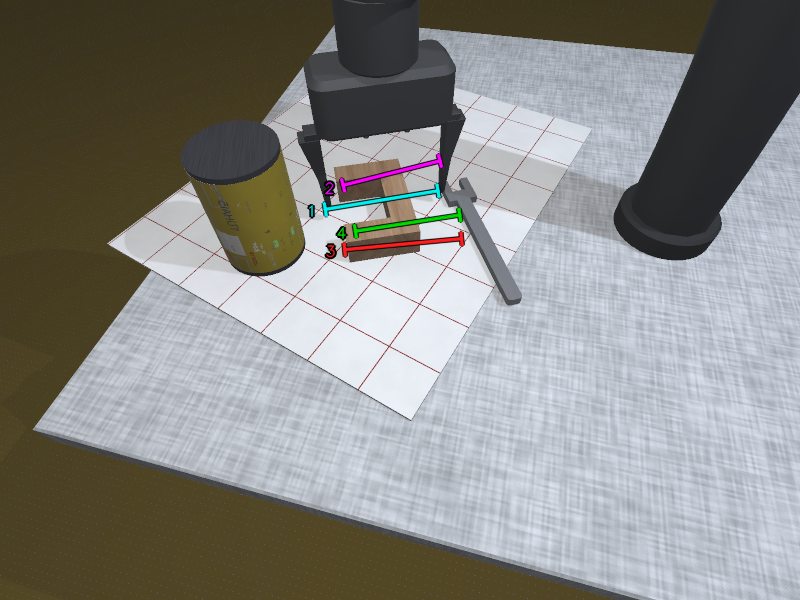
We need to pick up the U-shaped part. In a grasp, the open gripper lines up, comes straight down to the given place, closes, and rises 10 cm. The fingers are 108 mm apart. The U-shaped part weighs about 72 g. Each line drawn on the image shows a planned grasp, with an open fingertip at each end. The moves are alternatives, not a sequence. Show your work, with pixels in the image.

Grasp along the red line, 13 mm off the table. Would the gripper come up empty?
Open fingertips: [344, 249] and [461, 238]
Way in: clear.
The fingers overlap it by 14 mm from their tips.
They meet a corner or a slope.
That's too steep for friction to hold.
Answer: Yes

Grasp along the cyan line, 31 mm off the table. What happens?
Open fingertips: [325, 209] and [437, 190]
Way in: clear.
Between the pads: nothing. They close 4 mm short of it.
Answer: The fingers miss it, and close on air.
